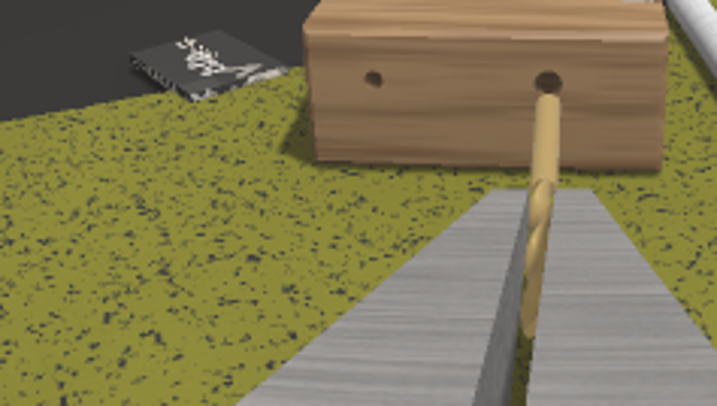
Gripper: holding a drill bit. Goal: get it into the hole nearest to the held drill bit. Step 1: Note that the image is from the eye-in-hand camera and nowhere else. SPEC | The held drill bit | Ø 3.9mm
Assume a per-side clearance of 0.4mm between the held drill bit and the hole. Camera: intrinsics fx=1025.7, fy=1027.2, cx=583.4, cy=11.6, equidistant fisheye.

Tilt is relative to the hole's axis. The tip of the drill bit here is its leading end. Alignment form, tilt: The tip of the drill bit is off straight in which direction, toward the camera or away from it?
The tip is off straight by 7° toward the camera.
